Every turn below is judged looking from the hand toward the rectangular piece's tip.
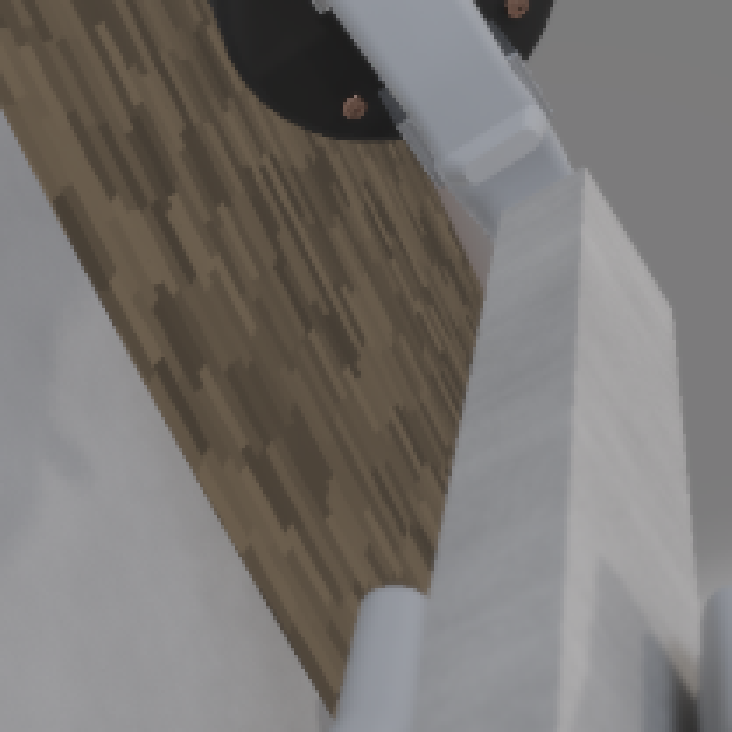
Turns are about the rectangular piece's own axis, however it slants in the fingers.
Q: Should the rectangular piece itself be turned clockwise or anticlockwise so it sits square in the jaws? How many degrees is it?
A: 30 deg clockwise
